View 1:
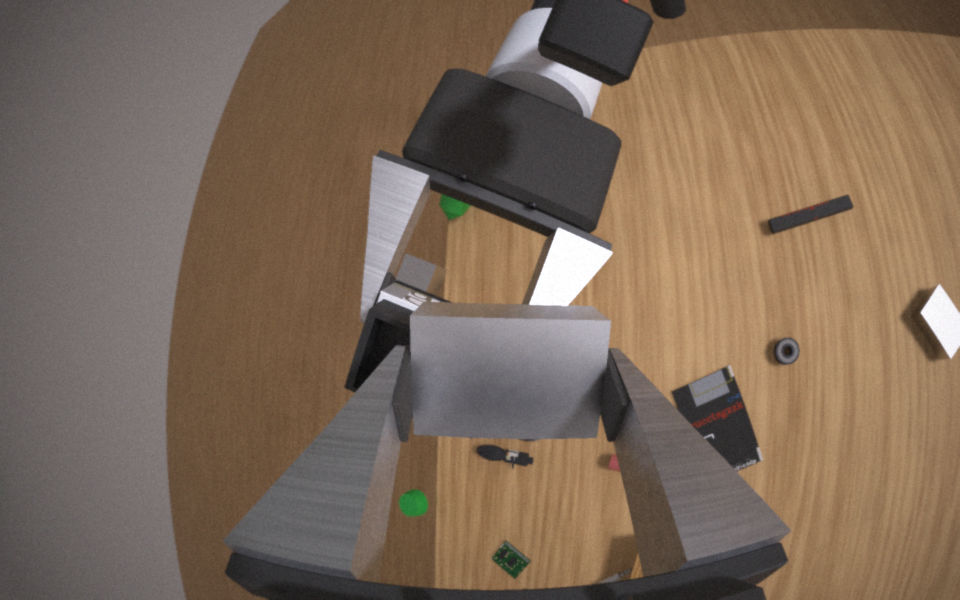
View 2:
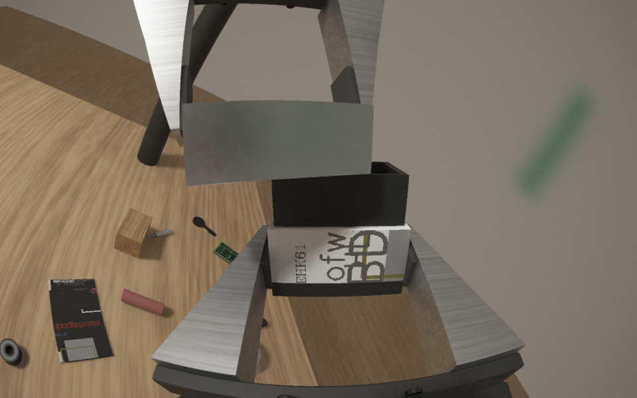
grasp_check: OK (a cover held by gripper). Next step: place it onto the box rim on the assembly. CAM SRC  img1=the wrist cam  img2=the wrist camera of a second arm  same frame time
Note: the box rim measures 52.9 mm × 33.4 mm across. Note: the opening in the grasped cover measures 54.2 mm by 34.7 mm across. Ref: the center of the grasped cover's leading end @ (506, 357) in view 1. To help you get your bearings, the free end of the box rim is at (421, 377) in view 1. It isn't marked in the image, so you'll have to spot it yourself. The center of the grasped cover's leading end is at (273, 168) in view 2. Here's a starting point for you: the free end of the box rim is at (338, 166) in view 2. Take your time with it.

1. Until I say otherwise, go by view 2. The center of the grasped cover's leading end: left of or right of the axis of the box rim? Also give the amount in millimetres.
25.7 mm left
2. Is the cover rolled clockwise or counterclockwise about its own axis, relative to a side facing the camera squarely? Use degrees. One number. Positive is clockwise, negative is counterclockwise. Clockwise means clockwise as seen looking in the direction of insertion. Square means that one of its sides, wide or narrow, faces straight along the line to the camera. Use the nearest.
-11
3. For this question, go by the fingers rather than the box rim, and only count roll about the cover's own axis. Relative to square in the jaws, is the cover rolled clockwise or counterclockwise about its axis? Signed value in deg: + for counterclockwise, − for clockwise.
0
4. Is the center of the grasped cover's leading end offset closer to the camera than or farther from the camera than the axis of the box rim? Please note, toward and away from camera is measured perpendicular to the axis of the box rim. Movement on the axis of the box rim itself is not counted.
closer
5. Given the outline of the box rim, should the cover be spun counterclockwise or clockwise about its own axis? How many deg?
21° clockwise
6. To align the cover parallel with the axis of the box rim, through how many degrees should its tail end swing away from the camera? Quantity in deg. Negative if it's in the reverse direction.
0
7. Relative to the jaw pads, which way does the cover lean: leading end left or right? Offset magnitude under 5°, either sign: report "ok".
ok
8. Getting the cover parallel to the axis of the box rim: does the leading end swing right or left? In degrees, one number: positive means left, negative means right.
-1
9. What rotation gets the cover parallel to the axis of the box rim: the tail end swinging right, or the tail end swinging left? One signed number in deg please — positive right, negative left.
-1
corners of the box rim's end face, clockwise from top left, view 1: (369, 308), (506, 364), (471, 439), (343, 387)
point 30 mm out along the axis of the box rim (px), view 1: (406, 413)
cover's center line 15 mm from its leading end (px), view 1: (508, 372)
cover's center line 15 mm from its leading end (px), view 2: (272, 126)
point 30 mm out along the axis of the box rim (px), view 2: (339, 97)
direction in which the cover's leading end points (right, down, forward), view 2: [-0.02, 0.96, 0.29]
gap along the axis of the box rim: 2.9 mm
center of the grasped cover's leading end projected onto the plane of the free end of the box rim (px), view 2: (273, 176)
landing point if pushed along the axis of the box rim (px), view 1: (506, 355)
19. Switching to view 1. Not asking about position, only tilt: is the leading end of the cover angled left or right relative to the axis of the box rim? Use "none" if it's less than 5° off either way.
none
